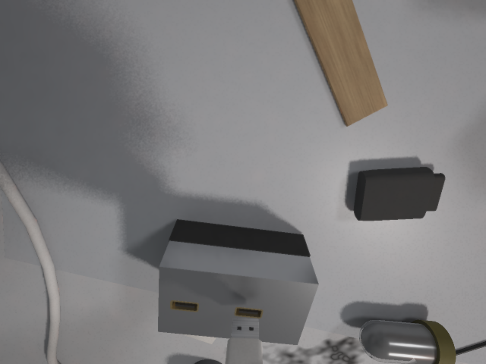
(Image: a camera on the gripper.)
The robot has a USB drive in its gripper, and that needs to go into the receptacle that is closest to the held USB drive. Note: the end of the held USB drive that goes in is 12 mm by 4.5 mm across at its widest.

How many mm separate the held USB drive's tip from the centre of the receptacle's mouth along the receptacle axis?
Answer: 7.8 mm
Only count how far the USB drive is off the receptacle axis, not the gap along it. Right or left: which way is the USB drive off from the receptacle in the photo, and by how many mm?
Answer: Left, 1.5 mm
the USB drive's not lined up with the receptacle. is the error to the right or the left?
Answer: to the left
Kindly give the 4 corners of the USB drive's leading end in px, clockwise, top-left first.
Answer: [232, 317], [258, 318], [258, 326], [232, 325]
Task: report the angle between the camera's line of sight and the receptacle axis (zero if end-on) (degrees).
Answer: 51°
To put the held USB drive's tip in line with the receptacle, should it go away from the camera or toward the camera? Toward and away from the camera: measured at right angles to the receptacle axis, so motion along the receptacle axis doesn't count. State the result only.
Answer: away
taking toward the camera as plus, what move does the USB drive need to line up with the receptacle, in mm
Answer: -3.4 mm
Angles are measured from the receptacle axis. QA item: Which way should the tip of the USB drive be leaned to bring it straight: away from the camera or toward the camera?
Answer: The tip should be leaned 6° toward the camera.
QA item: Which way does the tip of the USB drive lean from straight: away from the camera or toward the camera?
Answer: The tip leans 6° away from the camera.
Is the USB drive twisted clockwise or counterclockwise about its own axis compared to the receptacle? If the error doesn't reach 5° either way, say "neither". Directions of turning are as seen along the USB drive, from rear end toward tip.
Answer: counterclockwise
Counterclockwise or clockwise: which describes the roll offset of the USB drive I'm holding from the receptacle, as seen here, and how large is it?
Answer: Counterclockwise, 8°.
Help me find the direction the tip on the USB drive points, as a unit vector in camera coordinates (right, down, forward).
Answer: [0.04, -0.33, 0.94]
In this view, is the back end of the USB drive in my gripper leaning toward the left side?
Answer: Yes
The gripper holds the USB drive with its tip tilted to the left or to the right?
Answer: The tip is tilted to the right.
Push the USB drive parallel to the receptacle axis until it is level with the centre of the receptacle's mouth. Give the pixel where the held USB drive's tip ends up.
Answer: [245, 307]
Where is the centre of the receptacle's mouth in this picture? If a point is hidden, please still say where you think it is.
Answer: [248, 312]
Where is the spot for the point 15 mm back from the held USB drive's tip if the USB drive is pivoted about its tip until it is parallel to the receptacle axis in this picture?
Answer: [246, 354]
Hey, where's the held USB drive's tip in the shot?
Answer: [245, 321]
